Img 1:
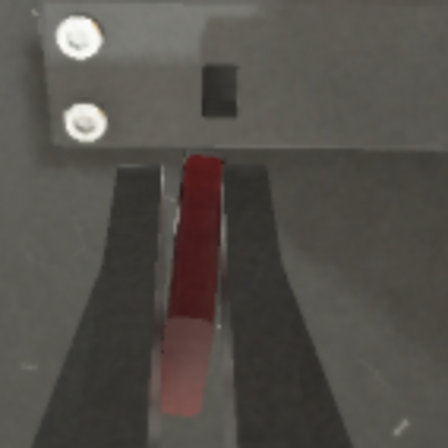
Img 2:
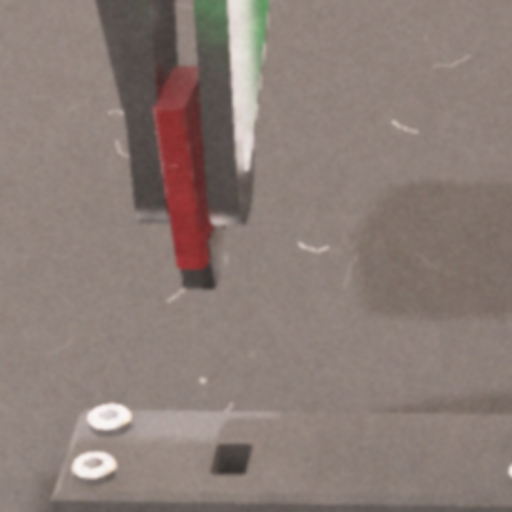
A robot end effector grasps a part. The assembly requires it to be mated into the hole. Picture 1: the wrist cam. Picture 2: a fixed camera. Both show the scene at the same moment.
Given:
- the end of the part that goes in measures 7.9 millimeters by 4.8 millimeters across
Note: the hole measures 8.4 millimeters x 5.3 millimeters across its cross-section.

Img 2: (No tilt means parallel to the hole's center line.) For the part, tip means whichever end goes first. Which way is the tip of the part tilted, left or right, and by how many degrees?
Right, 3 degrees
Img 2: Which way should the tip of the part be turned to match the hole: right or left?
Left
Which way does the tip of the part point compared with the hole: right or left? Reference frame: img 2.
Right
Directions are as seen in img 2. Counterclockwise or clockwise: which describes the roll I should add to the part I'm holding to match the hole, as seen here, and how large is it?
Counterclockwise, 6°.
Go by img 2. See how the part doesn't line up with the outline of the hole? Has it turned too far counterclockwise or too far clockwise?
clockwise
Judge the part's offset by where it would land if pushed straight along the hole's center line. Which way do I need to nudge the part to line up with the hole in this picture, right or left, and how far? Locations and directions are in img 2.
Right, 2 mm
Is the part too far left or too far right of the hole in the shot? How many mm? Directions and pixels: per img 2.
Left, 2 mm
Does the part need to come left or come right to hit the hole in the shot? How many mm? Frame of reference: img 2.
Right, 2 mm
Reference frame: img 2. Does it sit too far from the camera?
Yes.
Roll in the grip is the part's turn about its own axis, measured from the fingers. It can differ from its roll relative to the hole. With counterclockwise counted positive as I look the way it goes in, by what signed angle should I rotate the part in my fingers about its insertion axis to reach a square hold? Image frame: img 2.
6°
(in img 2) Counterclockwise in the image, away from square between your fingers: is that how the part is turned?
No
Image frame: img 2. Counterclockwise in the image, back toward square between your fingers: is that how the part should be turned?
Yes
